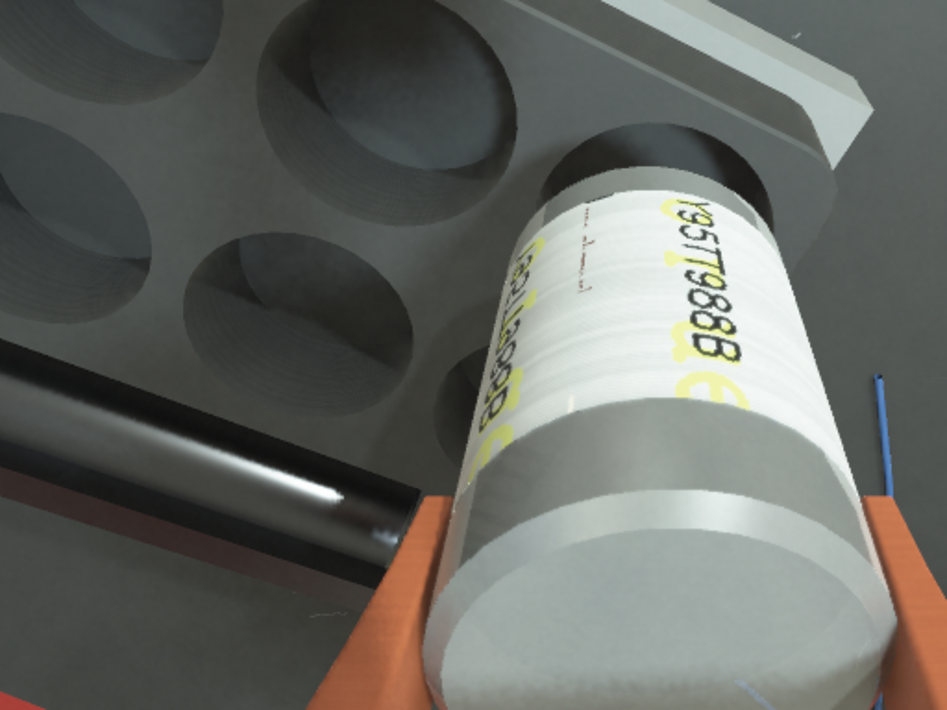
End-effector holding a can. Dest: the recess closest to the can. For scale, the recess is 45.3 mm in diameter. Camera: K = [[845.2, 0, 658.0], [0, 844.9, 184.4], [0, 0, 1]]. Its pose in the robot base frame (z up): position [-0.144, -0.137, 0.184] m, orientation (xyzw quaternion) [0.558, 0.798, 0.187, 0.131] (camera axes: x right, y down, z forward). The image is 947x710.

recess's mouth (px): (653, 234)
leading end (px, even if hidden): (646, 284)
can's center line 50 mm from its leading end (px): (657, 551)
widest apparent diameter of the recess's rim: 240 px
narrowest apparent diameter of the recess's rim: 209 px
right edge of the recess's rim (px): (773, 236)
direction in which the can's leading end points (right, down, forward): [-0.04, -0.44, 0.90]
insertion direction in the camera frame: [0.00, -0.45, 0.90]
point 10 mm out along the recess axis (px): (653, 262)
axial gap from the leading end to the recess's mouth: 27.2 mm
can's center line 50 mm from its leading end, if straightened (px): (639, 552)
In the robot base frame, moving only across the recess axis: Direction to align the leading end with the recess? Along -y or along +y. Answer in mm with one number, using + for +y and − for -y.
+3.2
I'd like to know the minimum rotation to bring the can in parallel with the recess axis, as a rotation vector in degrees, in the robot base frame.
[2, 1, 0]
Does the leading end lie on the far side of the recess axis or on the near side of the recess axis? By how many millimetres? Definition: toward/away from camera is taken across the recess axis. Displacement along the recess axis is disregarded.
near side, 6.6 mm
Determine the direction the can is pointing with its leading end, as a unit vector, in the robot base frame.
[0.02, -0.03, -1.00]
